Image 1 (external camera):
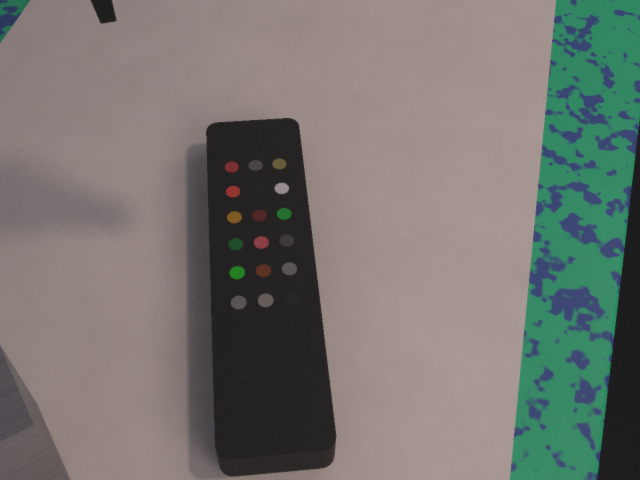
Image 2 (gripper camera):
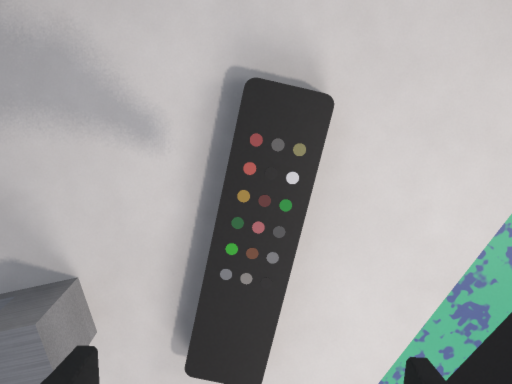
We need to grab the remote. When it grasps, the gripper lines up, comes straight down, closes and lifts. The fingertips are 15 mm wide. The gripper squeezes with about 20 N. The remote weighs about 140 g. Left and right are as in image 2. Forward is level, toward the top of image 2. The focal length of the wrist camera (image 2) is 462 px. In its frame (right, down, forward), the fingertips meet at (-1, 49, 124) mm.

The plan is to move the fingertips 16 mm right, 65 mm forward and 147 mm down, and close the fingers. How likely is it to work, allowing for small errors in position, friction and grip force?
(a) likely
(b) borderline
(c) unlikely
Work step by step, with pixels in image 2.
Open fingertips: (210, 97) and (361, 102)
Their height above the table: 12 mm
Way in: clear.
The fingers overlap it by 7 mm from their tips.
Width at the pads: 50 mm
Once gripped, the pads press on it about 5° from head-on.
Weight: about 140 g
Center of mass: (254, 241), 84 mm horizontally from the middle of where it's gripped
The pads can hold that.
Answer: a

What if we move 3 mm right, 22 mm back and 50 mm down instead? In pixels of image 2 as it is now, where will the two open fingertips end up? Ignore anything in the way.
(154, 339) and (367, 347)

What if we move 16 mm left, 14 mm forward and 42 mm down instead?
(90, 260) and (324, 268)

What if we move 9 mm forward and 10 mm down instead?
(108, 320) and (395, 330)
